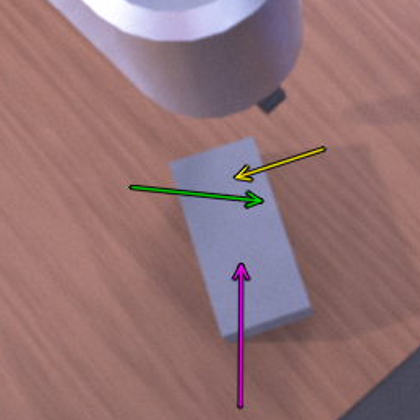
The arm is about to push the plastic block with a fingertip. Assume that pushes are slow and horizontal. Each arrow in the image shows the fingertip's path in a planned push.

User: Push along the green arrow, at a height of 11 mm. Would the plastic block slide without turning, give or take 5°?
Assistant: No
